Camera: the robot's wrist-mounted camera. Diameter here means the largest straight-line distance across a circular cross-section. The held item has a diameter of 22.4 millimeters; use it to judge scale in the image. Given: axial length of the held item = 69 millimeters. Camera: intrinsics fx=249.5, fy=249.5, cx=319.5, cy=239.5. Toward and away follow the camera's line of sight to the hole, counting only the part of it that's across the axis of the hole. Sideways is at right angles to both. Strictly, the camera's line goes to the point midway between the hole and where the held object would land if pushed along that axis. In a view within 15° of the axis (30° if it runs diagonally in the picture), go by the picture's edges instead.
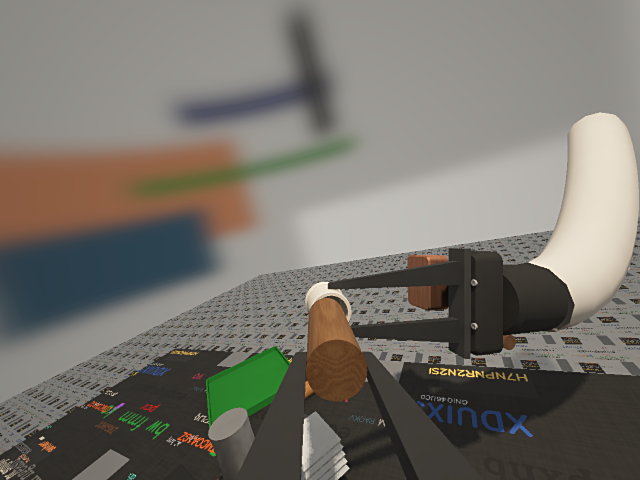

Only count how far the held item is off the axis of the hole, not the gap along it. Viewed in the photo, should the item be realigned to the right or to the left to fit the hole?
Right
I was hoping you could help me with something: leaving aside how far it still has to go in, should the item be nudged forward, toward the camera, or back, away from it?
back
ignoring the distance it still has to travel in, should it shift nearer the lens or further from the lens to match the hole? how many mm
further from the lens, 2.7 mm
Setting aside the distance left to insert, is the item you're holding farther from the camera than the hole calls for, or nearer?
Nearer
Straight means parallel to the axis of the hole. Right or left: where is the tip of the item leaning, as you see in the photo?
right
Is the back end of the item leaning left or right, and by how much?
Left, 4.2°
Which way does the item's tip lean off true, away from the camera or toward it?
Away
